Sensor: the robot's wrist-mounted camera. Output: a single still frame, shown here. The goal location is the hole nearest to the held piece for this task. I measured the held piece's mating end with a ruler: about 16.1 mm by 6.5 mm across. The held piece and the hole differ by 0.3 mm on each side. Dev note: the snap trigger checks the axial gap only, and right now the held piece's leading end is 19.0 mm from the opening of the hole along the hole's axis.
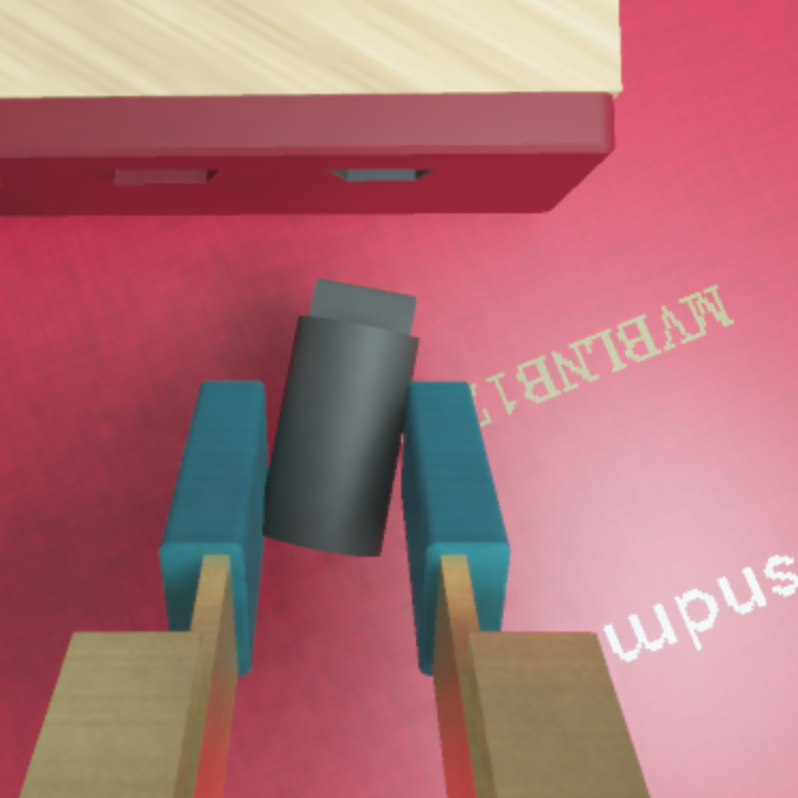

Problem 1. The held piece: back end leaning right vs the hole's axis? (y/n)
no
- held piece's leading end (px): (366, 288)
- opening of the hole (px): (381, 175)
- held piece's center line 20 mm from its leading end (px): (343, 412)
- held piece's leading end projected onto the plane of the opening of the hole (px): (365, 172)
